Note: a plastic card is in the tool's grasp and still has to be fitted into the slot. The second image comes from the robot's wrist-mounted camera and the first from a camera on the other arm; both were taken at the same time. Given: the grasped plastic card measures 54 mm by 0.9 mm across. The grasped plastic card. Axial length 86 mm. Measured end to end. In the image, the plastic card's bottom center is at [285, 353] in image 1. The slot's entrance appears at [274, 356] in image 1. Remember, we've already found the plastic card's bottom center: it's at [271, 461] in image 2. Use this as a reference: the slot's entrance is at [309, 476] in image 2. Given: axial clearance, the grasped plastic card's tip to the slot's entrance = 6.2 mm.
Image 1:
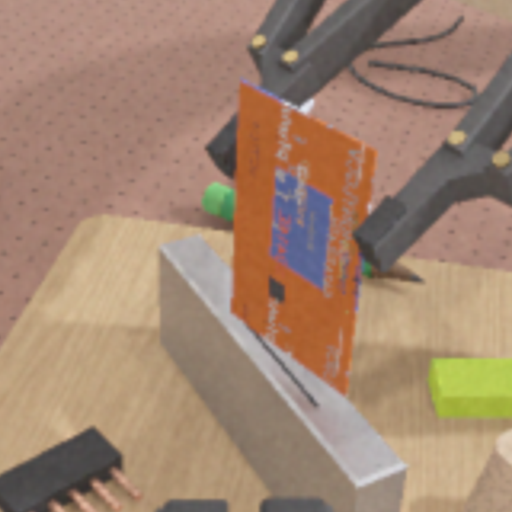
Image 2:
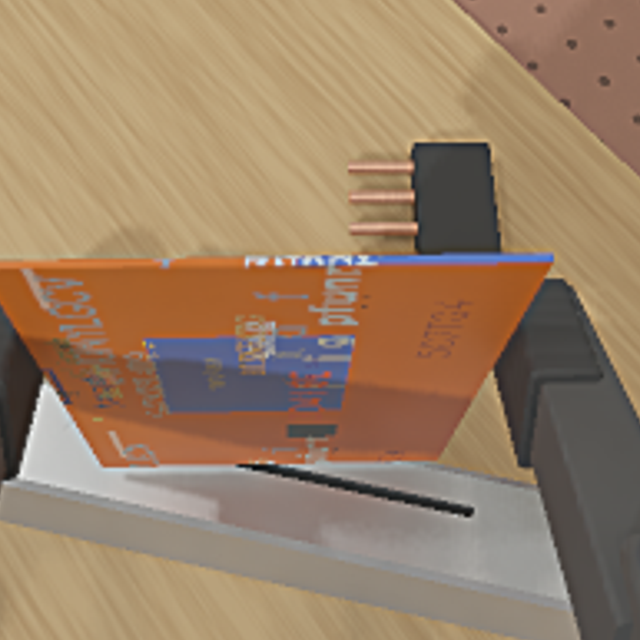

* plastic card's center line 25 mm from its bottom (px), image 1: [290, 290]
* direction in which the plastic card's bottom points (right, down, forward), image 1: [-0.06, 0.82, 0.56]
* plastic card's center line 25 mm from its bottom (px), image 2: [271, 422]
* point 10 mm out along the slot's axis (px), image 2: [311, 463]
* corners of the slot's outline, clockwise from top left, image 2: [155, 437], [470, 506], [469, 517], [152, 448]
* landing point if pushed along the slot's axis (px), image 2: [271, 470]
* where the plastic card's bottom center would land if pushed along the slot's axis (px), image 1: [284, 367]

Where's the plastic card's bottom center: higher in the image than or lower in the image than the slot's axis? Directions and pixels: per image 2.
higher

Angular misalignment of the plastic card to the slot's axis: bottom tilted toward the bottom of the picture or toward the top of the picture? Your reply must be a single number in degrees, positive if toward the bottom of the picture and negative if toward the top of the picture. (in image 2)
0

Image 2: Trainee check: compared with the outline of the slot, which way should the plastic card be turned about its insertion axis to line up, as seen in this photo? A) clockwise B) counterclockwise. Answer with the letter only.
A

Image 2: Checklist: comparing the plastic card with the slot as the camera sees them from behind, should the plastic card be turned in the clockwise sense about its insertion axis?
Yes

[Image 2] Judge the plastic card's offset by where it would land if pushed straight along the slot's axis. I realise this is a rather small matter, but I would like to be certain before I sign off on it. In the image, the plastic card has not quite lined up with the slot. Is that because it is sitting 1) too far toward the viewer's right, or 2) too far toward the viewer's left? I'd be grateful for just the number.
2

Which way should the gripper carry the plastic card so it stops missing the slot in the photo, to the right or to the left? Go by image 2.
It should carry it to the right.

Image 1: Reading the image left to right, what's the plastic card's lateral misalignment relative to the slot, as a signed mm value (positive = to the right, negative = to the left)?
+4 mm

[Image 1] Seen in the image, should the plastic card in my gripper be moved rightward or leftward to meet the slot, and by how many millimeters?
Leftward, 4 mm

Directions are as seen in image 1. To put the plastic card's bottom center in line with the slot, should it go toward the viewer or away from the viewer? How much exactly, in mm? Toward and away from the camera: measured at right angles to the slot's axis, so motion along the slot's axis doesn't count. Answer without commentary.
away, 5 mm
